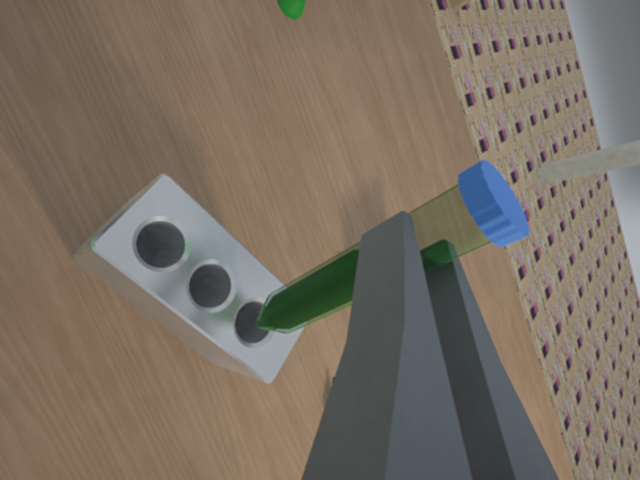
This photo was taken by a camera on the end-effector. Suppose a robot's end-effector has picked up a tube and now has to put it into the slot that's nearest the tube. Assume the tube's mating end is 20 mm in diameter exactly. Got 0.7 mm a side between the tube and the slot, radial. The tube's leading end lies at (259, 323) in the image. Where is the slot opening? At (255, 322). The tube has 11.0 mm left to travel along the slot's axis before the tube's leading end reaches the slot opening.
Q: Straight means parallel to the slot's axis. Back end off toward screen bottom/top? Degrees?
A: Toward screen top, 21°
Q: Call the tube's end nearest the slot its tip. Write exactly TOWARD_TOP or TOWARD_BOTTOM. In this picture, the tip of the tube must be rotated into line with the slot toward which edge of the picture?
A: TOWARD_TOP
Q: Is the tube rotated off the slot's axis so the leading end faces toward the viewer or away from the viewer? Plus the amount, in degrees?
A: Toward, 4°
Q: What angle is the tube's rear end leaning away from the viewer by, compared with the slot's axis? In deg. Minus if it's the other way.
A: 4
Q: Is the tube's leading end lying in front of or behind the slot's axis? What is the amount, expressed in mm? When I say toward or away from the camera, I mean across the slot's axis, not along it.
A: In front, 4.0 mm
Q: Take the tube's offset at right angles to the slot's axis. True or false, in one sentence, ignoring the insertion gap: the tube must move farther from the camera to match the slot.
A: True, it must move farther from the camera.
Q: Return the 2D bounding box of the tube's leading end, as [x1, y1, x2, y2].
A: [255, 318, 264, 328]
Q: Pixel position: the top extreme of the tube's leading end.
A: (259, 318)
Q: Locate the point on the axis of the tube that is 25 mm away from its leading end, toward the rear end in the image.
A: (292, 306)
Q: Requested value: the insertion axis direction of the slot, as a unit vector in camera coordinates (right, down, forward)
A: [-0.61, 0.11, 0.78]
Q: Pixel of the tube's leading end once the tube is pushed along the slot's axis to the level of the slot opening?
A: (248, 322)
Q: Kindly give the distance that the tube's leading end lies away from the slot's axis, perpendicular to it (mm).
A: 4.0 mm
